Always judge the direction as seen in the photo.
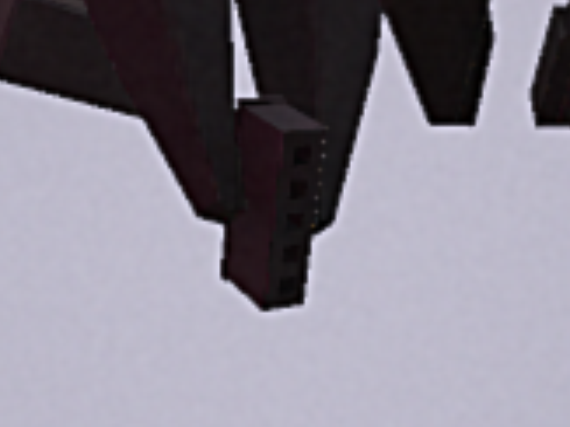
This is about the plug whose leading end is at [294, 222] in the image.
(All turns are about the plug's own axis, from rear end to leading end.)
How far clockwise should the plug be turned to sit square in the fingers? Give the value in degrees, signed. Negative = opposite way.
16
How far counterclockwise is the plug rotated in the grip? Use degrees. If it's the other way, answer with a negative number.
16
